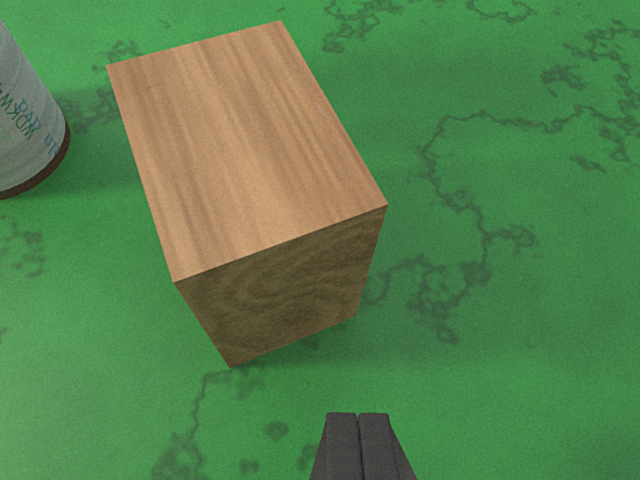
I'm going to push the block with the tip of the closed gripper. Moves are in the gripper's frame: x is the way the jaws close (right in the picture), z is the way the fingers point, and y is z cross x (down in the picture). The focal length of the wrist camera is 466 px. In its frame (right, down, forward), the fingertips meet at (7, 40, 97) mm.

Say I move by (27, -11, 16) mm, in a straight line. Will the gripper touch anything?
No
